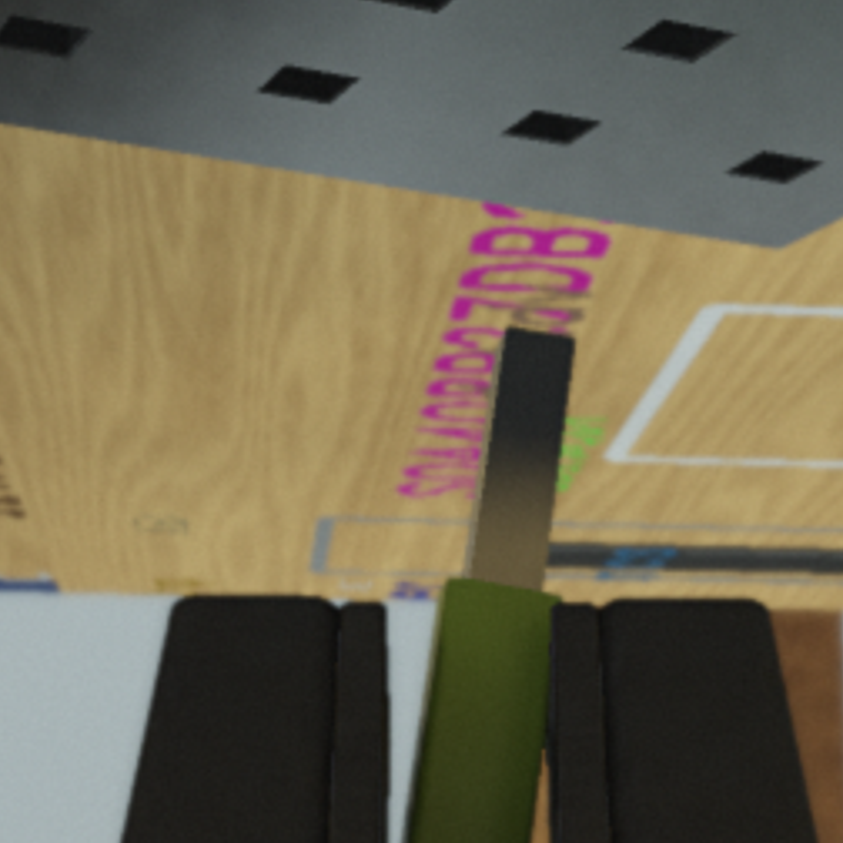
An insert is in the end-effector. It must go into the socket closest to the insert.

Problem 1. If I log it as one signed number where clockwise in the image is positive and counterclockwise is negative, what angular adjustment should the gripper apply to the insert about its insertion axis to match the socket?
18°
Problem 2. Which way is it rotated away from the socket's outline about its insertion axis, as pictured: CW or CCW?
CCW
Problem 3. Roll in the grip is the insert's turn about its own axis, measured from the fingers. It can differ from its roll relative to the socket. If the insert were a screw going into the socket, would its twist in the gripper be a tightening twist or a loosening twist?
It would be a tightening twist of 8 degrees.
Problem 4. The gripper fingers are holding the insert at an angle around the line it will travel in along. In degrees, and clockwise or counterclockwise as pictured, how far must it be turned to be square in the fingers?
8 degrees, counterclockwise
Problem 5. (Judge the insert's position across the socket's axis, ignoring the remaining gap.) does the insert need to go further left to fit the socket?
no
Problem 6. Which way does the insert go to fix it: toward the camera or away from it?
Away from the camera, 5 mm.
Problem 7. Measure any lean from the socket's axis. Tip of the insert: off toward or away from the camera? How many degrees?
Away, 4°
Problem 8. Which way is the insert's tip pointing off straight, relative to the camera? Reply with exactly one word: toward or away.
away
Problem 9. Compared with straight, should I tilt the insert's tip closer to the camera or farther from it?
Closer to the camera.
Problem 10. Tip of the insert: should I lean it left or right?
Left.
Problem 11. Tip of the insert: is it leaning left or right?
Right.
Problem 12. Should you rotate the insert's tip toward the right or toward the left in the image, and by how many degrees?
Toward the left, 8°
